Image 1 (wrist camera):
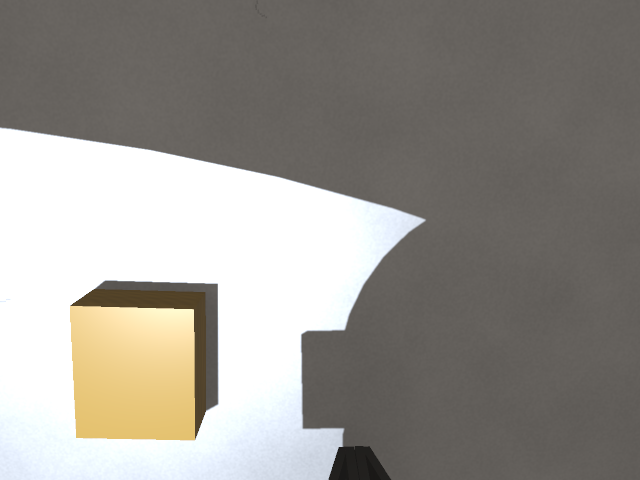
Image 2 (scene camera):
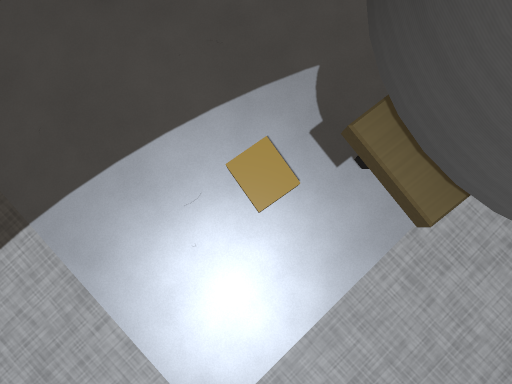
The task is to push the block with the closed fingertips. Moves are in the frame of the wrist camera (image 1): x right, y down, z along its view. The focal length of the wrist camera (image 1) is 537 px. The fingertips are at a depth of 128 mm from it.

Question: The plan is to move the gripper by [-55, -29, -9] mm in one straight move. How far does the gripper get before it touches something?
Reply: About 36 mm

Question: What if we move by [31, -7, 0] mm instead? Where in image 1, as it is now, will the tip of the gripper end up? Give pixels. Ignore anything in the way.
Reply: [484, 429]

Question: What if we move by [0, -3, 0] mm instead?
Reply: [354, 447]
